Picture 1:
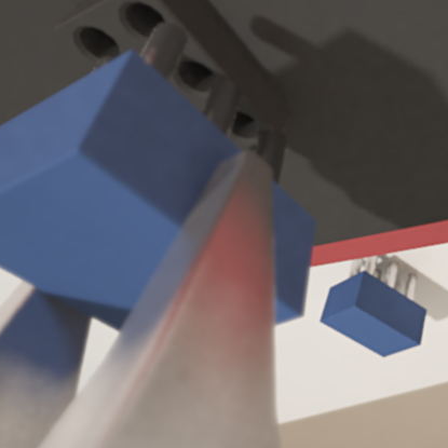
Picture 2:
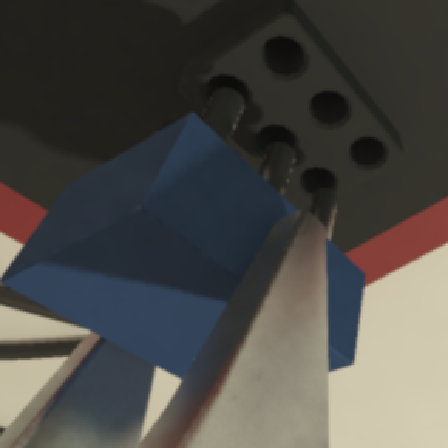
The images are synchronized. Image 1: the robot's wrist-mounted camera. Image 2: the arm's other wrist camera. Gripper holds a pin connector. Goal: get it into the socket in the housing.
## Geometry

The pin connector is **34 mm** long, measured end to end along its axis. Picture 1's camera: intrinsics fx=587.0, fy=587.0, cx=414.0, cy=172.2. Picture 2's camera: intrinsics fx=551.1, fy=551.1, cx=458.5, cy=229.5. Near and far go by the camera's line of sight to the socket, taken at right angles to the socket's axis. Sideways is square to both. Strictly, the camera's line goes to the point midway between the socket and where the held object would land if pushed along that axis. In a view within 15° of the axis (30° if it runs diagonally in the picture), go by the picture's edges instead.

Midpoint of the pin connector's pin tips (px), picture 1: (198, 106)
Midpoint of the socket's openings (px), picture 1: (172, 88)
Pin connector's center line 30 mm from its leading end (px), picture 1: (143, 254)
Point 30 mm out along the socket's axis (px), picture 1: (80, 221)
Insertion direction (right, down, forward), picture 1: [0.17, -0.73, 0.67]
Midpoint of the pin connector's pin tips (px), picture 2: (254, 166)
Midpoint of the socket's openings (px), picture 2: (301, 126)
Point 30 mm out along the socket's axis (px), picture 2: (301, 241)
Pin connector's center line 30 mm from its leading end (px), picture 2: (202, 305)
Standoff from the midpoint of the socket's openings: 7 mm
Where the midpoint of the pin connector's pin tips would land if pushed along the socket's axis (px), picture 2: (257, 144)
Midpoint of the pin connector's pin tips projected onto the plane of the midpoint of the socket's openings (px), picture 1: (214, 81)
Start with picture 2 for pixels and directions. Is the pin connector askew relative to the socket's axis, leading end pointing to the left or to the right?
Right
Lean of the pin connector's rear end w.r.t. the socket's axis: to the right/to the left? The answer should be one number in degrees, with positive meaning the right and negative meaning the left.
-10
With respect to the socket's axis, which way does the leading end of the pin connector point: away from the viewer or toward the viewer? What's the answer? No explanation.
Toward
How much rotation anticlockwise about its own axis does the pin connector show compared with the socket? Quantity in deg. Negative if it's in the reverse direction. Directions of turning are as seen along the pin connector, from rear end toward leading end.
1
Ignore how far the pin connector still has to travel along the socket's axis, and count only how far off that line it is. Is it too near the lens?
No
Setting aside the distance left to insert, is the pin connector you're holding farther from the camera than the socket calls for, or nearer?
Farther
